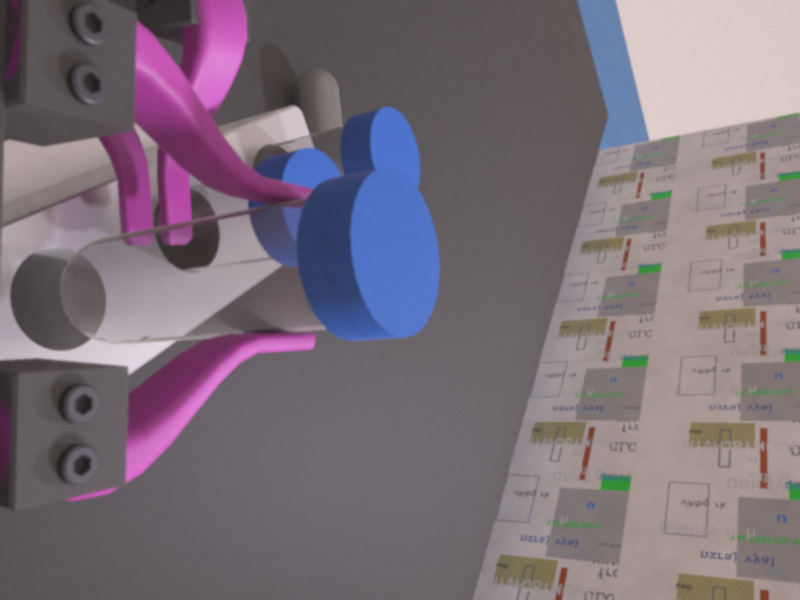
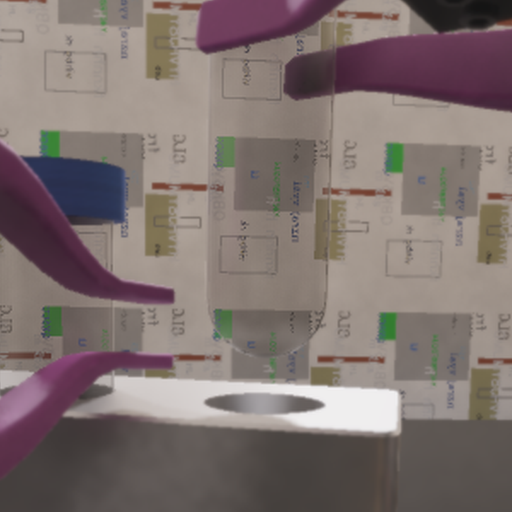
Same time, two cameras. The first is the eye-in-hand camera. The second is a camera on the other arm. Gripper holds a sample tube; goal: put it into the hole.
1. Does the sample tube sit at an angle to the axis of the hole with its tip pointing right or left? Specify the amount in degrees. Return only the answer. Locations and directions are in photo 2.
0.0°
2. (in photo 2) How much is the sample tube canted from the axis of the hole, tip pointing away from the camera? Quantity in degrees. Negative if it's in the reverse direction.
0.0
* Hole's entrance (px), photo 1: [61, 298]
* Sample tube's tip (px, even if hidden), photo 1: [86, 294]
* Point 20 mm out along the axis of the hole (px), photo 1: [111, 291]
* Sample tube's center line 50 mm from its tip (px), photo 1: [234, 274]
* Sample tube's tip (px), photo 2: [265, 356]
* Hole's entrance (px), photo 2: [264, 402]
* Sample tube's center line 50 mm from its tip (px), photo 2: [270, 119]
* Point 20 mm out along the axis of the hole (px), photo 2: [266, 311]
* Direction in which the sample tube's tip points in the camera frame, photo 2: [-0.02, 0.99, 0.11]
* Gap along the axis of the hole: 10 mm
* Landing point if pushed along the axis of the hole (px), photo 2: [264, 402]
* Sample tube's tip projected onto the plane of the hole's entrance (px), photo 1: [61, 298]
